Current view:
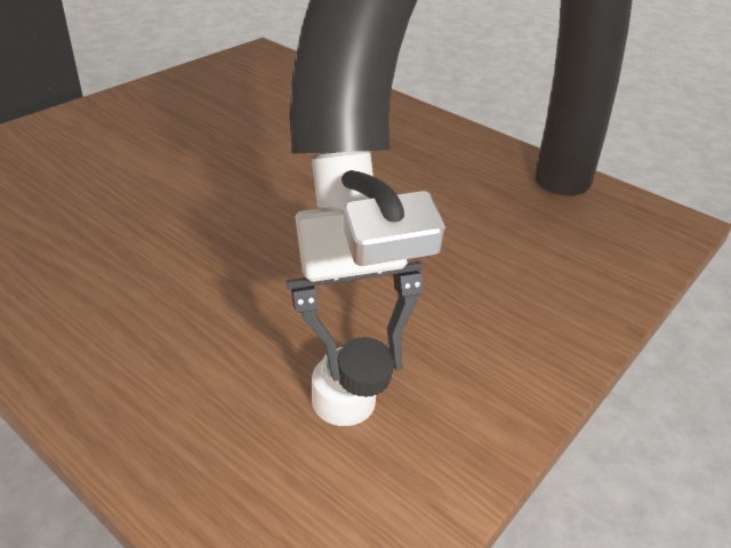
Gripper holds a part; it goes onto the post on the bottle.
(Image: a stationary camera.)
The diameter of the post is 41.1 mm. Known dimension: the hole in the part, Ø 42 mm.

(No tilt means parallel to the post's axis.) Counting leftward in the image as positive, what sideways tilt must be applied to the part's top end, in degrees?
3.7°
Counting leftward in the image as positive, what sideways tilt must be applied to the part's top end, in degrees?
3.7°
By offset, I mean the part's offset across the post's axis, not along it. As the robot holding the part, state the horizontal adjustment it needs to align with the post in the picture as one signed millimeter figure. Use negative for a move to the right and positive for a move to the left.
+15.7 mm
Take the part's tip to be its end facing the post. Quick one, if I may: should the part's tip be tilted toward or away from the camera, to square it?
Toward
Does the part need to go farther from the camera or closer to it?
Farther from the camera, by 24.1 mm.
